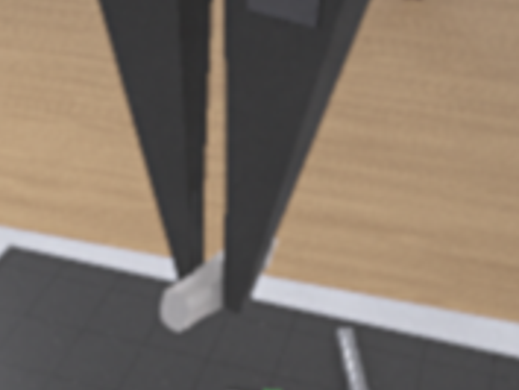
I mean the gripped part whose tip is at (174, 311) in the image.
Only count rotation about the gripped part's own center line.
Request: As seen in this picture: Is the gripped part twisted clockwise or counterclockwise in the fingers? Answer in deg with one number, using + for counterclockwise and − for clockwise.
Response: -9
